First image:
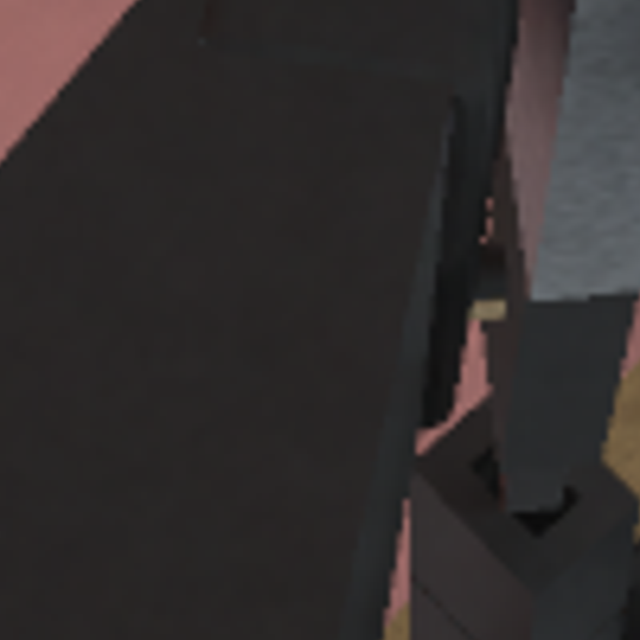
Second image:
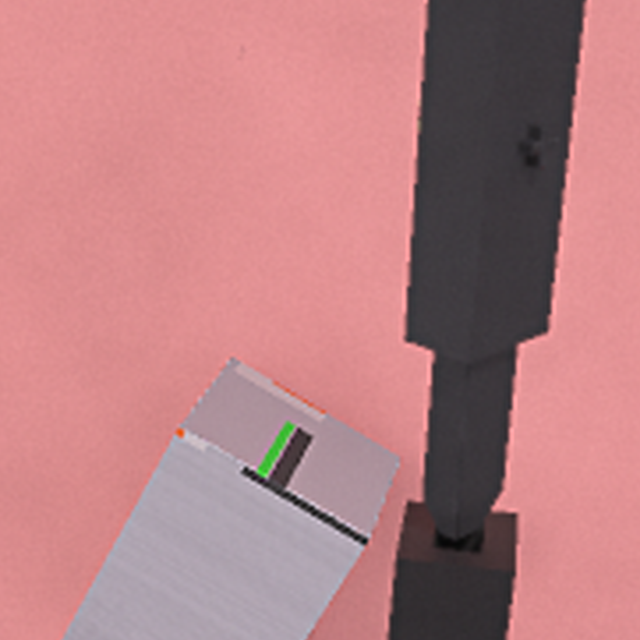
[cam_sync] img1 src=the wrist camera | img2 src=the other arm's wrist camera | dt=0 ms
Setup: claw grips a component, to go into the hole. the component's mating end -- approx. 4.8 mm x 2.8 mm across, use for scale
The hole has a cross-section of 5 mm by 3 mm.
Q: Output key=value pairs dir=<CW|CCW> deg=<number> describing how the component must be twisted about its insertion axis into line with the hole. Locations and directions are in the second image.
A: dir=CCW deg=35.3
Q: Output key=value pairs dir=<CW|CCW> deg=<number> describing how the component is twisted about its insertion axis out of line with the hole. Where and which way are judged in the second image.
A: dir=CW deg=35.3
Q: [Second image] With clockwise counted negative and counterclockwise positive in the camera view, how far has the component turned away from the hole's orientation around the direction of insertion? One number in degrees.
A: -35.3°
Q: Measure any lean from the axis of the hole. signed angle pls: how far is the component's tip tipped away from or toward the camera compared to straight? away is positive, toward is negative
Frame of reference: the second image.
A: +3.8°
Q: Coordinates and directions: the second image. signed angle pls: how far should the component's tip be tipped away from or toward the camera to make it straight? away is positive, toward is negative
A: -3.8°
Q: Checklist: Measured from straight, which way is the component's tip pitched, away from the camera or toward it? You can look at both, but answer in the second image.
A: The tip is pitched 3.8° away from the camera.
